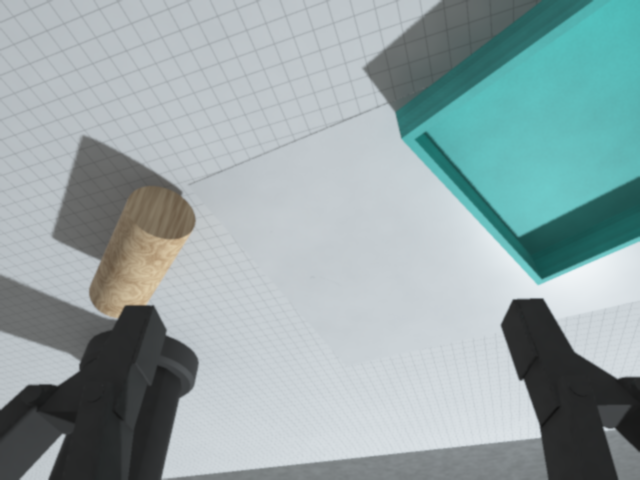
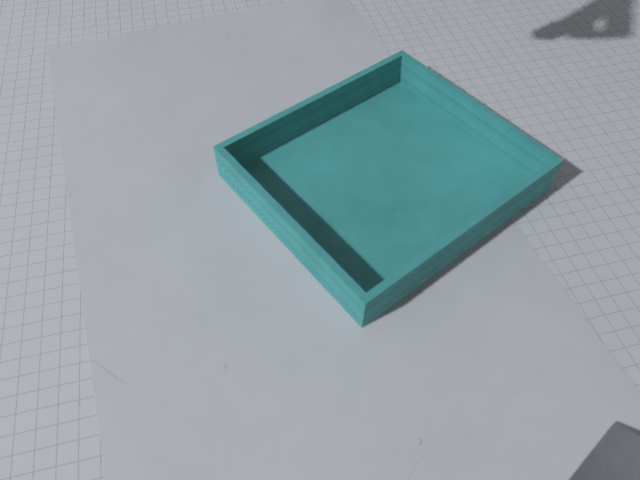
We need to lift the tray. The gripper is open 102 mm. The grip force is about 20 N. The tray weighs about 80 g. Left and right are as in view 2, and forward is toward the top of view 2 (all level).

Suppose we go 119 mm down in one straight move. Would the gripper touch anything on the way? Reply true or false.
true
